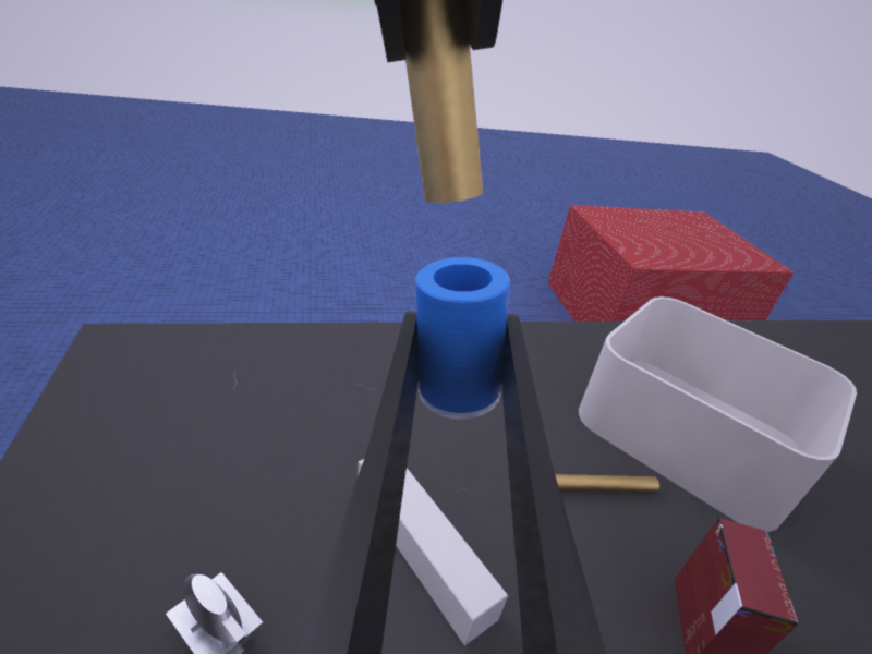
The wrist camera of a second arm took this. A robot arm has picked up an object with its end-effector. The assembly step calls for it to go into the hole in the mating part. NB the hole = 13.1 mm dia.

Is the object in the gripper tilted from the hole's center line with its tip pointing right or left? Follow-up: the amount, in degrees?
8° right
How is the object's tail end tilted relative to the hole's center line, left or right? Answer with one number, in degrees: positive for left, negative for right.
8
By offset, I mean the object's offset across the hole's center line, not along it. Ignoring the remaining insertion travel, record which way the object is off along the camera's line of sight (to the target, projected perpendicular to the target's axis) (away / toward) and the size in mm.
Toward, 11 mm
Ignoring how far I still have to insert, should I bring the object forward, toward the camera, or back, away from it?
I should bring it back.
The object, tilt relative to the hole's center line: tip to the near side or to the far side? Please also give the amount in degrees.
8° to the near side
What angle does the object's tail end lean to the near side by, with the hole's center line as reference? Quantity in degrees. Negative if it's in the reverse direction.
-8
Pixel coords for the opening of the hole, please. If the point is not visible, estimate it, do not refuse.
(462, 277)
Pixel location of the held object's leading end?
(453, 195)
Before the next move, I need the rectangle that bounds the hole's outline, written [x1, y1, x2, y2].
[433, 264, 492, 291]
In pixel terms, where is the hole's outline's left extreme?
(433, 276)
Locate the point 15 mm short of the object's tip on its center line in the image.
(443, 106)
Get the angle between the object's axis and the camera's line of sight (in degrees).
79
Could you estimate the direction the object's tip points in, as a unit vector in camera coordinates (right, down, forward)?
[0.13, 0.90, 0.42]
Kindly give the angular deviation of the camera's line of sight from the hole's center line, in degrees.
62
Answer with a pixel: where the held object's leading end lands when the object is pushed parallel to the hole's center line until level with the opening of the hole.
(451, 303)
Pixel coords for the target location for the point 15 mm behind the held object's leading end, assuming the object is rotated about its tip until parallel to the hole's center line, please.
(455, 106)
